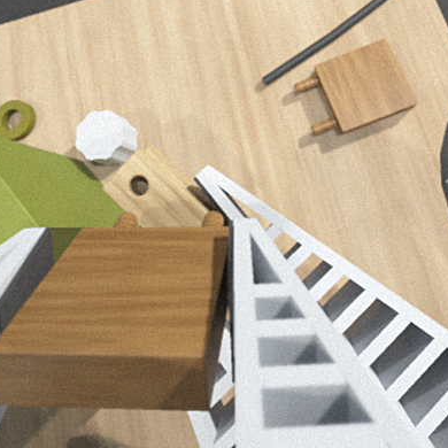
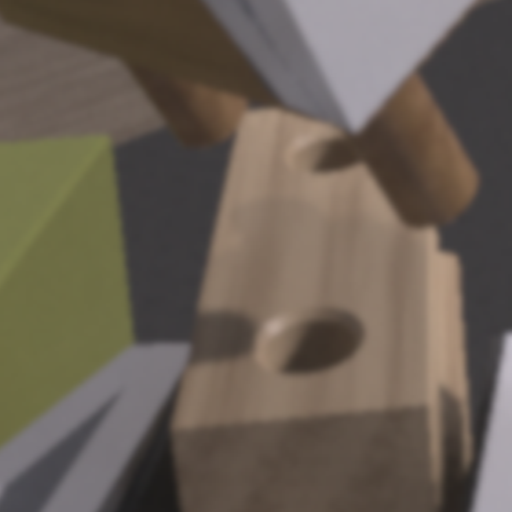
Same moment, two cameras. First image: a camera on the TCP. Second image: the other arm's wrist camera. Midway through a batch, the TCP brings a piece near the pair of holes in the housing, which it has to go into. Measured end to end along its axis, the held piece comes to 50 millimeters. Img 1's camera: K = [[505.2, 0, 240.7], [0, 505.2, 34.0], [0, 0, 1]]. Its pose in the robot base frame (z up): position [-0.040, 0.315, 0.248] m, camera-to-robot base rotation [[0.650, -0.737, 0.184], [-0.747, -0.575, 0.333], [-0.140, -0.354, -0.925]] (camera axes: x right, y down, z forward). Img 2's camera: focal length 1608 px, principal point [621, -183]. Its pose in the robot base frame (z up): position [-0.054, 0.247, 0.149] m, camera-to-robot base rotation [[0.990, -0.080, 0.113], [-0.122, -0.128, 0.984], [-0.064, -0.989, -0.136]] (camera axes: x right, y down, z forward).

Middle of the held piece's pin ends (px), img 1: [171, 219]
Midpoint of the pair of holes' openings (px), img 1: [167, 214]
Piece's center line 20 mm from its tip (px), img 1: [149, 267]
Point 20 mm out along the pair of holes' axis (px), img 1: [155, 222]
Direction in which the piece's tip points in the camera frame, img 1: [0.09, -0.15, 0.98]
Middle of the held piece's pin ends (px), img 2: [320, 161]
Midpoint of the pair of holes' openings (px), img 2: [320, 235]
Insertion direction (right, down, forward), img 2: [0.02, 0.95, 0.30]
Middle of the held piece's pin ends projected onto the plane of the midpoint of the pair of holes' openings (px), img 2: [329, 249]
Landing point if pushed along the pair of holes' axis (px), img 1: [174, 217]
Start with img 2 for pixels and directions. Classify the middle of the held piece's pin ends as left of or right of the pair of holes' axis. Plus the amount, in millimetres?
0.4 mm right
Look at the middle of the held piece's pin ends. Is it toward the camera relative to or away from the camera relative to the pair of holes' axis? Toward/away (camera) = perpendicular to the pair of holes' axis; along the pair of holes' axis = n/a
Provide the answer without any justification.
Toward
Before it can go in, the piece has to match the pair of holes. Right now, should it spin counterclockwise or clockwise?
clockwise
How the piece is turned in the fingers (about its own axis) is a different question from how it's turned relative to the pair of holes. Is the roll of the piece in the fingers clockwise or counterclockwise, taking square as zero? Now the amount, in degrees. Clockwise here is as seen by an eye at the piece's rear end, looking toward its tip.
1 deg counterclockwise
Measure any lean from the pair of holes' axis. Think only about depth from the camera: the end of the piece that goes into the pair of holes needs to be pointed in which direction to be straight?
Toward the camera
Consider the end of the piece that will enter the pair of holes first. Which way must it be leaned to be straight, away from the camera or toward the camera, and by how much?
Toward the camera, 9°
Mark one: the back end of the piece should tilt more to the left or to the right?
right
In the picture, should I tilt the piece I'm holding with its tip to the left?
Yes
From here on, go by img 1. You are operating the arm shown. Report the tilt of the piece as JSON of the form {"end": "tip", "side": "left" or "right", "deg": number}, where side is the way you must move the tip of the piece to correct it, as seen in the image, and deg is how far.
{"end": "tip", "side": "left", "deg": 6}
